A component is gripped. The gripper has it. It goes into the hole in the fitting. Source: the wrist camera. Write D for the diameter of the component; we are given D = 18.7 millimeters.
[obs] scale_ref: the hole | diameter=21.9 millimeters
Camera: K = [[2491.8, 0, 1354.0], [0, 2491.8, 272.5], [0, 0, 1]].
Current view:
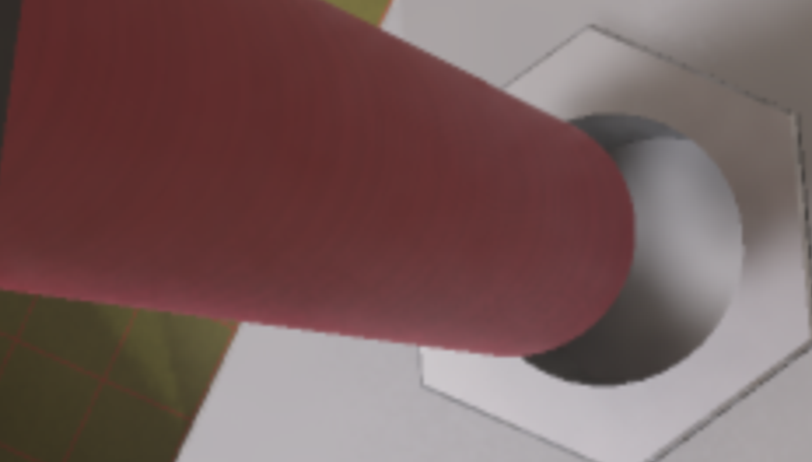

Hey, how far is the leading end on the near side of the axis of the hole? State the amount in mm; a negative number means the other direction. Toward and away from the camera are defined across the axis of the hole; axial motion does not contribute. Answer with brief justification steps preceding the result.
Leading end at x=510, y=233, hole at x=606, y=249
Gap along the axis ≈ 10.0 mm
Pushed straight in, it lands at x=557, y=246
Its miss has a component of 47.9 px to the far side
Scale that way ≈ 12.33 px/mm
Offset = 47.9 / 12.33 = 3.9 mm
Answer: -3.9
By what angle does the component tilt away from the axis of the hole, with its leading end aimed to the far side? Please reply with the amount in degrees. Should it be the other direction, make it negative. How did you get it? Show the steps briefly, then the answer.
If it were straight, the component would be seen about 22° from end-on
It's seen about 17° from end-on
Its tail end leans 22 - 17 = 5° to the near side, so its leading end points to the far side
Answer: 5
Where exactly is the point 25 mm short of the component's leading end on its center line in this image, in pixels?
x=401, y=199
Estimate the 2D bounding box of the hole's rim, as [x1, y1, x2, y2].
[471, 113, 742, 386]
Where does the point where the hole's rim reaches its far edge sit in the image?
x=478, y=210
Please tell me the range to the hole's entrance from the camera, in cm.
20.7 cm
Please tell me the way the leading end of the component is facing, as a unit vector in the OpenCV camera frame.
[-0.05, 0.07, 1.00]
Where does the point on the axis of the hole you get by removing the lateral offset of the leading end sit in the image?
x=562, y=235
